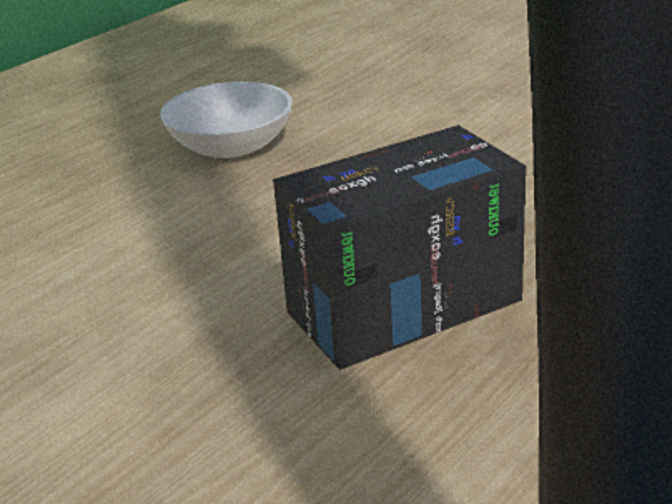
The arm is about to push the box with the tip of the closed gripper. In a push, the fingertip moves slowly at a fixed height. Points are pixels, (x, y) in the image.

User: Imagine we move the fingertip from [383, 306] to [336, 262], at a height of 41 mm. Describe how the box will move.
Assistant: It slides, and turns clockwise by about 25° (seen from above).
